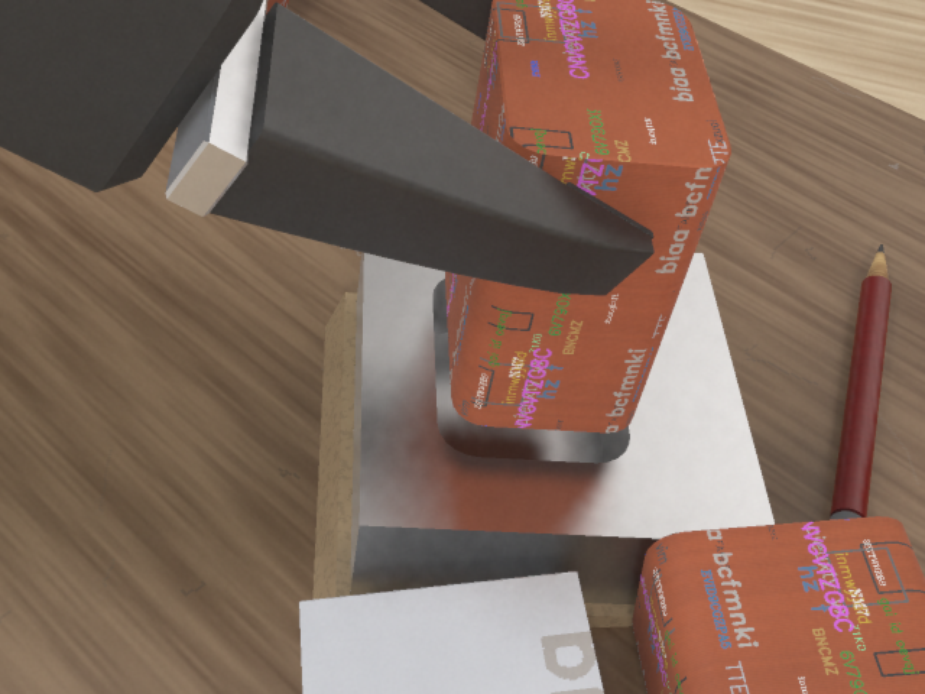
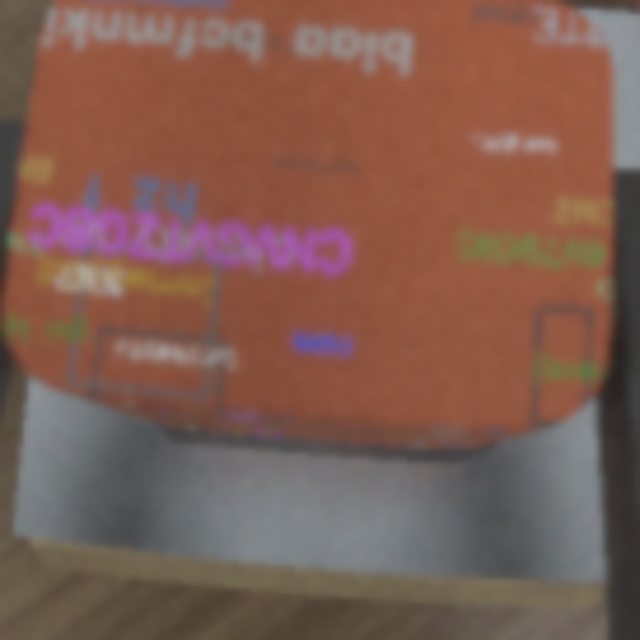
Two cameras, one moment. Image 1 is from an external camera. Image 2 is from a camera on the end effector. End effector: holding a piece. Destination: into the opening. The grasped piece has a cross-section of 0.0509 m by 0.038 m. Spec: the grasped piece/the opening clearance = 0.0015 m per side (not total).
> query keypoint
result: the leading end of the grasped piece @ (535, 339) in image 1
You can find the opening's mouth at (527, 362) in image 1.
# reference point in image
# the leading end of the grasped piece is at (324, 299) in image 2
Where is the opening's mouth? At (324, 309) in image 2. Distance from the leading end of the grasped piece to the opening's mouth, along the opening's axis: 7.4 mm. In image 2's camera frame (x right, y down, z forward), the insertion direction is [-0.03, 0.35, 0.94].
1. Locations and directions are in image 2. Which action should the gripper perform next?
It's lined up and straight, so push it straight in.

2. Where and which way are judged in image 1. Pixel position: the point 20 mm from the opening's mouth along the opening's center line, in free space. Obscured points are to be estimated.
(544, 298)

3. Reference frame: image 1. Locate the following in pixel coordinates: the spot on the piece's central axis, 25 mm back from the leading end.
(557, 253)

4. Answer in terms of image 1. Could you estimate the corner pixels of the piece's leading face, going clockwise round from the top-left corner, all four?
(445, 255), (604, 266), (635, 434), (454, 424)

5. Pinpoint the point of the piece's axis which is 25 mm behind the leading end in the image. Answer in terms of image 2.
(321, 271)

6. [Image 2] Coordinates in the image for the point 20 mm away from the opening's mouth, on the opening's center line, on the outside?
(323, 289)

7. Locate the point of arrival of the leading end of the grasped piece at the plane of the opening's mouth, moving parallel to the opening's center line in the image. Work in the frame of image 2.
(324, 306)

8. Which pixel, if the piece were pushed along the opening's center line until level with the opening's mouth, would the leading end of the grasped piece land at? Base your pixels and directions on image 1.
(529, 362)

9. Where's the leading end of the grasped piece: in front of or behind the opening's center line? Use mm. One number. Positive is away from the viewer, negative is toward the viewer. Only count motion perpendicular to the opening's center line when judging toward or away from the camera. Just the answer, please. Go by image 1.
0
